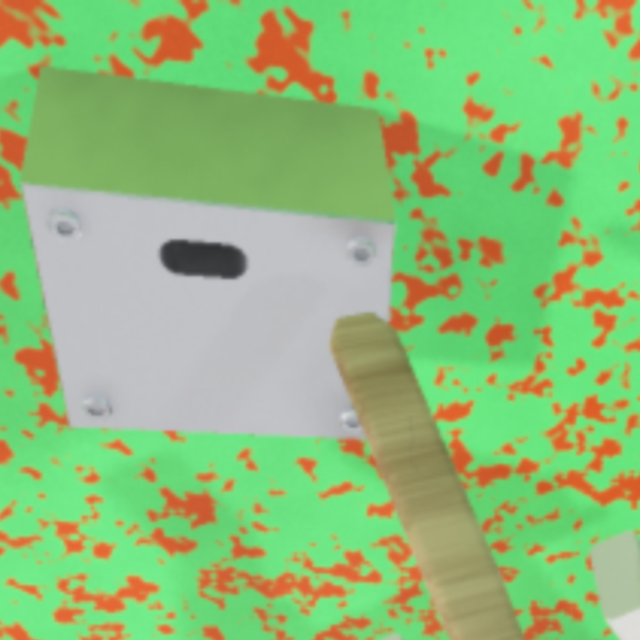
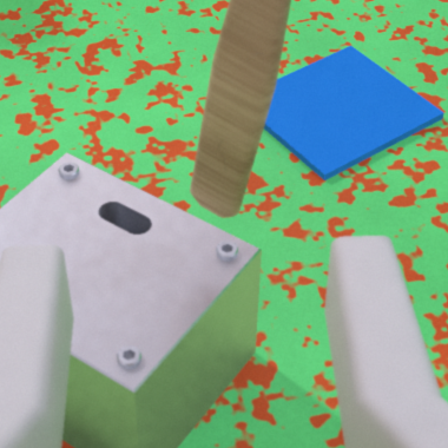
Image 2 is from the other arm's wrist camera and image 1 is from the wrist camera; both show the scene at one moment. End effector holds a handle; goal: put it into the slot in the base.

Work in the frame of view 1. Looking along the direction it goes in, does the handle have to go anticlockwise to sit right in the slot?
No
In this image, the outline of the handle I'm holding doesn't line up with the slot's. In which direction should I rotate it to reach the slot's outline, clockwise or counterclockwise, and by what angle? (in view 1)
Clockwise, 5°.
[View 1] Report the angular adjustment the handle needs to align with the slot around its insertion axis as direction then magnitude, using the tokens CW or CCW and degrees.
CW 5
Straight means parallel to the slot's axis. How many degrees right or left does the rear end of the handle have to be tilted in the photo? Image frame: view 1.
15° left.
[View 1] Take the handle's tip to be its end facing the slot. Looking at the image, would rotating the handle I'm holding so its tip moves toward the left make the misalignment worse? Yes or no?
Yes
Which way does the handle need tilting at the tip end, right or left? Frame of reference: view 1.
Right
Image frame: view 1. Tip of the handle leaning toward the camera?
Yes
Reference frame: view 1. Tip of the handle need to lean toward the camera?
No
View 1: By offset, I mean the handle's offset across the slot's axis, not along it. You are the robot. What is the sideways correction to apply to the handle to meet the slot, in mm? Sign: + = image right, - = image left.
-23.1 mm
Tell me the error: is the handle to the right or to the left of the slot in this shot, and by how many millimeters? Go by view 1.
To the right, 23.1 millimeters
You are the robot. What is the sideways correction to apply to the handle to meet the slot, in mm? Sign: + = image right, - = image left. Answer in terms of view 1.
-23.1 mm
